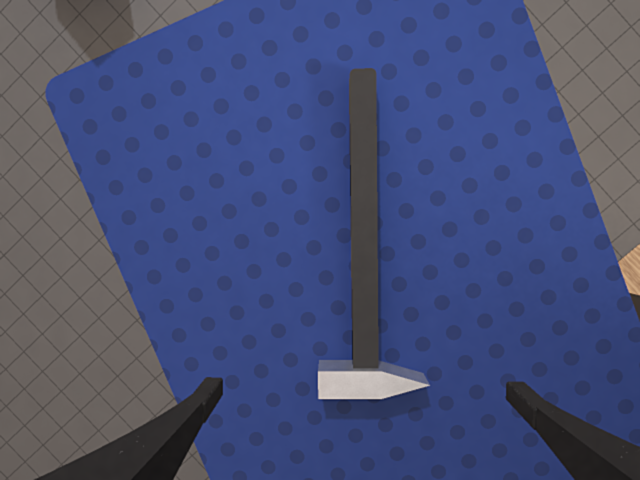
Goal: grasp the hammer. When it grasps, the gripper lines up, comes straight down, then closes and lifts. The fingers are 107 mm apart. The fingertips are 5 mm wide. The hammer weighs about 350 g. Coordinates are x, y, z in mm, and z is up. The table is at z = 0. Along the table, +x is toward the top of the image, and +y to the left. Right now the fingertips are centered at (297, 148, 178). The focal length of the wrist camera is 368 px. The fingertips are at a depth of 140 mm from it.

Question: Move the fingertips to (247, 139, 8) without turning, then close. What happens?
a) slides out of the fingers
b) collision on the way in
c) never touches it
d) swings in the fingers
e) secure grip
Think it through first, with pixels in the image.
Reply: Open fingertips: (294, 351) and (420, 352)
Their height above the table: 8 mm
Way in: clear.
The fingers overlap it by 10 mm from their tips.
Width at the pads: 21 mm
Once gripped, the pads press on it head-on.
Weight: about 350 g
Center of mass: (361, 355), 3 mm horizontally from the middle of where it's gripped
The pads can hold that.
Answer: e

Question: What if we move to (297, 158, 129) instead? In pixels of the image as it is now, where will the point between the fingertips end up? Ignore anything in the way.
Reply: (335, 343)
